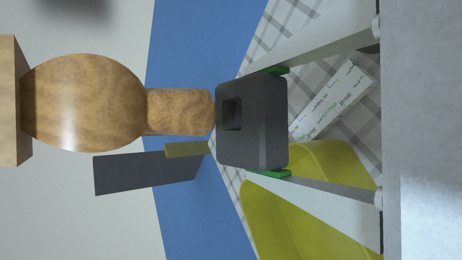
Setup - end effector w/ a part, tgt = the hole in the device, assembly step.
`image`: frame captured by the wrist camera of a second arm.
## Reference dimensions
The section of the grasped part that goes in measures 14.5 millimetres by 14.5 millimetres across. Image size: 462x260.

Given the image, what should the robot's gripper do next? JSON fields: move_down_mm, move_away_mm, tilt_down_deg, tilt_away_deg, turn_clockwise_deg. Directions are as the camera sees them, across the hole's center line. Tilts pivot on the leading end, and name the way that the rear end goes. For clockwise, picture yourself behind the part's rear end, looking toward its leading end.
{"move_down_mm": 0.0, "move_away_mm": -0.1, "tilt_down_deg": 0, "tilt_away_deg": 0, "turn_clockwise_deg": 0}

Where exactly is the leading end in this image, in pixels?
(212,113)

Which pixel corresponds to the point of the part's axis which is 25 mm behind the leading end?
(153,112)

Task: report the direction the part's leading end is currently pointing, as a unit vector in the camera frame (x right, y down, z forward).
[0.79, -0.02, 0.61]

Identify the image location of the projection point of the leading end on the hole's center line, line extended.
(212,113)

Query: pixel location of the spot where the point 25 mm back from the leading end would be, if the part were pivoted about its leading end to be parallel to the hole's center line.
(153,112)

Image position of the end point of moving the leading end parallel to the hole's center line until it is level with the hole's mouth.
(231,114)
